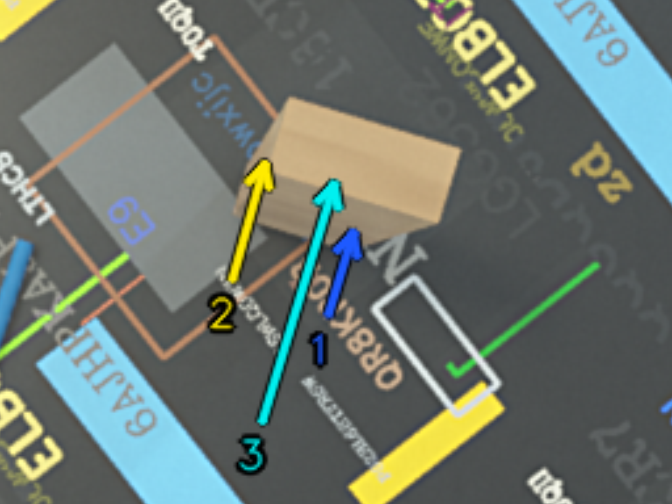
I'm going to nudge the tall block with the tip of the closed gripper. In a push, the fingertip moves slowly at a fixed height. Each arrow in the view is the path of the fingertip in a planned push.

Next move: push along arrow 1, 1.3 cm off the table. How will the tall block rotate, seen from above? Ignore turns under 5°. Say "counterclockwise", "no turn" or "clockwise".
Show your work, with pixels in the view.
The push goes from (328, 314) to (353, 233).
In the view, it goes mostly up.
The center of mass is at (324, 188). Projected to the push's height, it's at (304, 203).
The push's line passes right of the center of mass.
Pushing up, right of the center of mass, turns it counterclockwise.
Answer: counterclockwise
